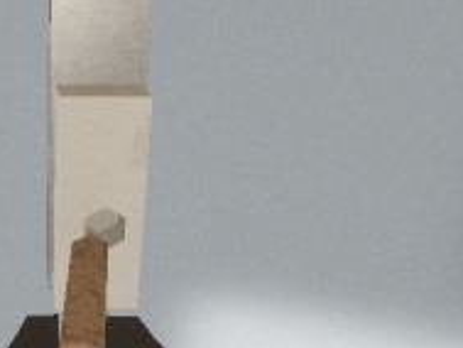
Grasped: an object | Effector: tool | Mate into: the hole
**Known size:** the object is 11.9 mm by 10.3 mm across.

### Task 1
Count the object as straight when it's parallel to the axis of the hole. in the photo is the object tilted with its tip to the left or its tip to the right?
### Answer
right

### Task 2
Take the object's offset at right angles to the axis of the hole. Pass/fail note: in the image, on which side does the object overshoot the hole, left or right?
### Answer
Left

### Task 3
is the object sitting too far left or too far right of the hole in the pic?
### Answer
too far left

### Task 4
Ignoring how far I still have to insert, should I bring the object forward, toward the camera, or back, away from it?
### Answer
I should bring it forward.

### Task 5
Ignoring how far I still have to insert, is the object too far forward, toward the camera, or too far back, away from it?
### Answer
It's too far back.

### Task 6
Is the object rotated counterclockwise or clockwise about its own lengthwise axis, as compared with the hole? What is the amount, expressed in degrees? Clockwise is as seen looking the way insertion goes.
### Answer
0°

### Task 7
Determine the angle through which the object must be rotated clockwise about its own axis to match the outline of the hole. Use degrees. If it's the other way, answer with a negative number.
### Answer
0
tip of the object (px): (89,252)
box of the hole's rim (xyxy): [84, 208, 125, 249]
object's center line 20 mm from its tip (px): (87,286)
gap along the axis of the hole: 7 mm
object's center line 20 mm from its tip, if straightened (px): (96,282)
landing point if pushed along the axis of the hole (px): (87,243)
